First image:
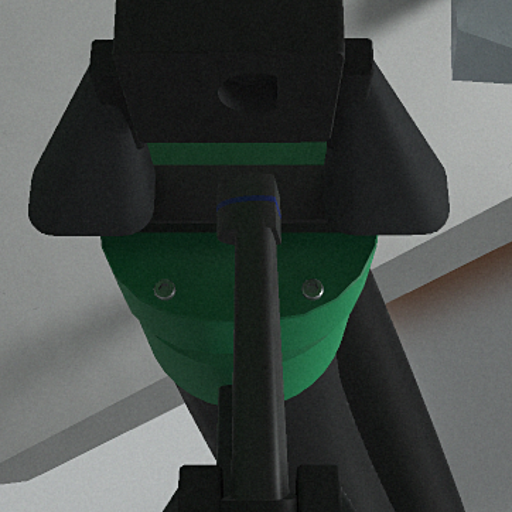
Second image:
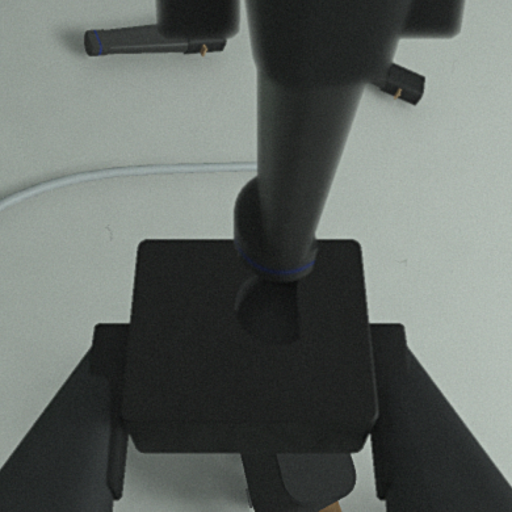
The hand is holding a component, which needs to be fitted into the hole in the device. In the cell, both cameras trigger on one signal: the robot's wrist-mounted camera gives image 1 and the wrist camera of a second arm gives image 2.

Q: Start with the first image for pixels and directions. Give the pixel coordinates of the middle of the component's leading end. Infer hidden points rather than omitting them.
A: [255, 185]

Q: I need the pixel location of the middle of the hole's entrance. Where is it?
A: [255, 93]

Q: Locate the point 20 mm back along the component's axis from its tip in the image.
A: [257, 306]

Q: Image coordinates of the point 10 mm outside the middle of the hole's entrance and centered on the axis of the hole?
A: [255, 146]

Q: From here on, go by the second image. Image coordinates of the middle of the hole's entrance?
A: [276, 306]

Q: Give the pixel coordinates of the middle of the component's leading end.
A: [279, 239]

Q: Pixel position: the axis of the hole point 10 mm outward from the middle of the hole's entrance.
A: [278, 276]

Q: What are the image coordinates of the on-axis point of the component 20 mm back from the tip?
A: [288, 169]

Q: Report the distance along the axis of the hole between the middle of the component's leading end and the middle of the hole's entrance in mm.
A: 17.9 mm

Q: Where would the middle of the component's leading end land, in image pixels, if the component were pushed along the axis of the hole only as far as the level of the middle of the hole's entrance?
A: [275, 297]

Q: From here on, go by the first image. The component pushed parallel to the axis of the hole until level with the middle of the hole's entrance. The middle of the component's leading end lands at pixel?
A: [255, 88]

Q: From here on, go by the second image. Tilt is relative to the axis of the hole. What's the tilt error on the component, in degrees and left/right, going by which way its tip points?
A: 2° left

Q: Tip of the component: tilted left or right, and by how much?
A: Left by 2°

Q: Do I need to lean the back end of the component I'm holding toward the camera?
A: No.

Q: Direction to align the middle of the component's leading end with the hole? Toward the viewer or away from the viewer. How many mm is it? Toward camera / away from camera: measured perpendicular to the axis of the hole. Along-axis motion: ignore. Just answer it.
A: toward, 1.5 mm

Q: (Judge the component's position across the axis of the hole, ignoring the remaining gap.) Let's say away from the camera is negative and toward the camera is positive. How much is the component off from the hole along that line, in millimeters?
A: -1.5 mm

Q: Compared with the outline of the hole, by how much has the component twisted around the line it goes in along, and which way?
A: Anticlockwise, 6°.

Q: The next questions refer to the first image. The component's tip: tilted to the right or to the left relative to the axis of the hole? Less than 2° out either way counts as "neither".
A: neither

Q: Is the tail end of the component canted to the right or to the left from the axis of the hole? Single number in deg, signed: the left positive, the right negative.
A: -1

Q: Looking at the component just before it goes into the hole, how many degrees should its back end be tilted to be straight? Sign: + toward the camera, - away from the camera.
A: +6°
